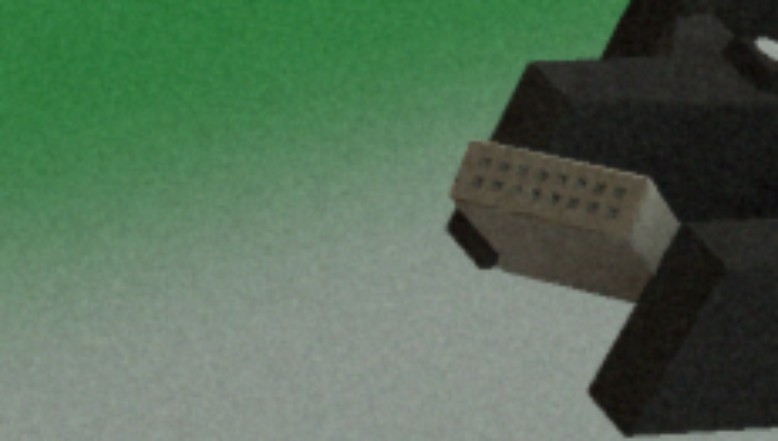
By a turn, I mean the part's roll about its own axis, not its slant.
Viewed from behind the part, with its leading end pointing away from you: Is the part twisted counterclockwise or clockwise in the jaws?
Clockwise
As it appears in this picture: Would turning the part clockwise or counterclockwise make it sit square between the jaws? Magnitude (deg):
Clockwise, 32 deg
